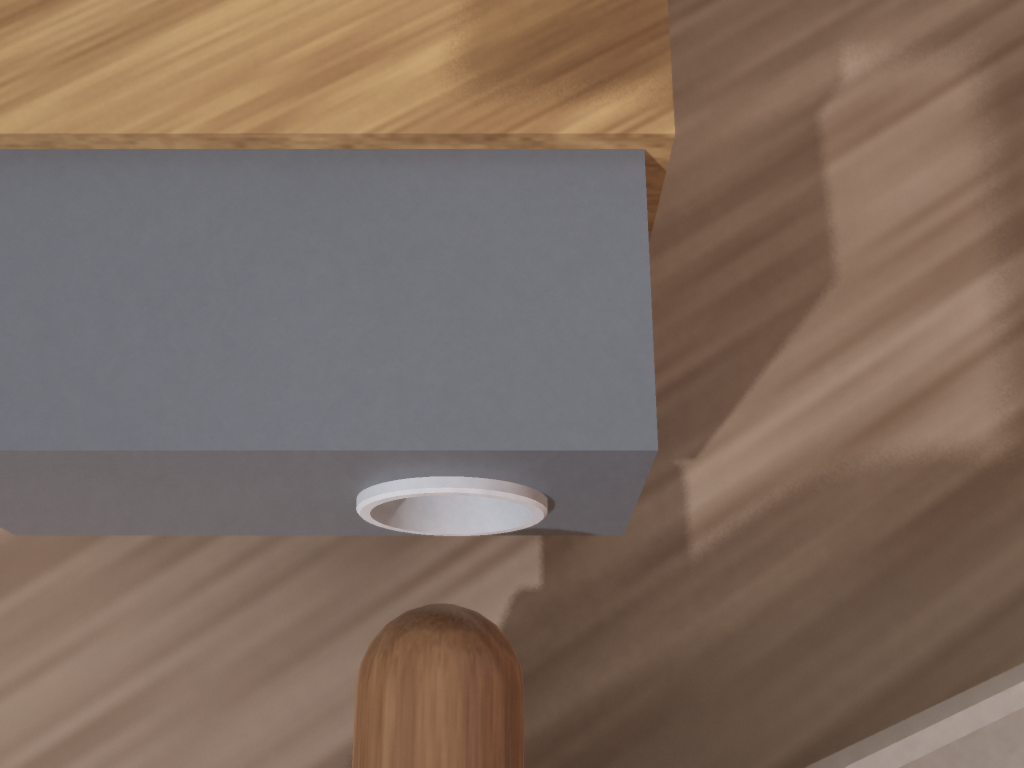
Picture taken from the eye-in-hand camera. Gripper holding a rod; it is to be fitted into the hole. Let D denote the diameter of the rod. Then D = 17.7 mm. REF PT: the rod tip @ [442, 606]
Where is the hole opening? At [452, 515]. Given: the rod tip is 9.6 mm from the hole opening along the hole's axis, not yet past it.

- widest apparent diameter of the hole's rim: 163 px
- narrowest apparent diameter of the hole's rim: 39 px
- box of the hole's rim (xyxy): [370, 495, 533, 533]
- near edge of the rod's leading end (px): [442, 603]
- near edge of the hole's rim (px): [453, 495]
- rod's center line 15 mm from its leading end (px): [438, 751]
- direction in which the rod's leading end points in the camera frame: [0.00, -0.94, 0.35]
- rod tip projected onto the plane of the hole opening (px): [444, 519]
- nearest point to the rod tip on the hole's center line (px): [450, 603]
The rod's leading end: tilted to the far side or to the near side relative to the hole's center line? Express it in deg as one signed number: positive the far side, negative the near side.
0
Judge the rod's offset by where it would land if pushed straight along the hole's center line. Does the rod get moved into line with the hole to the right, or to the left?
right
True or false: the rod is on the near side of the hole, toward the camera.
False
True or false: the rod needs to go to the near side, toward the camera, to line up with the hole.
True
